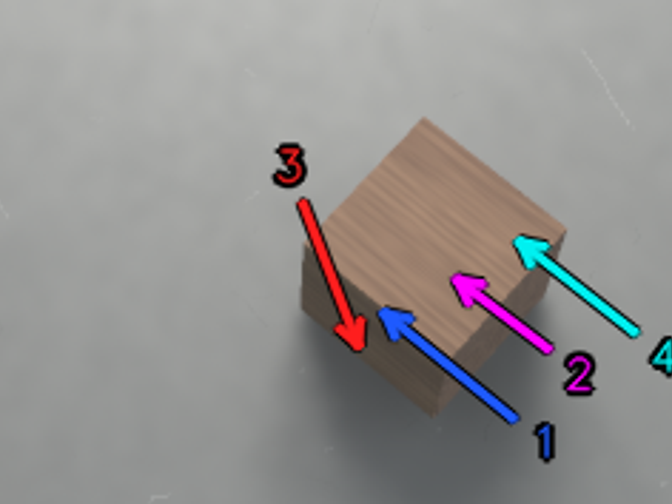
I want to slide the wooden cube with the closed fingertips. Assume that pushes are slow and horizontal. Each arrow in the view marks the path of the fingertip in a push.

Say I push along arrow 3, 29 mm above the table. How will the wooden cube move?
It slides, and turns counterclockwise by about 45° (seen from above).
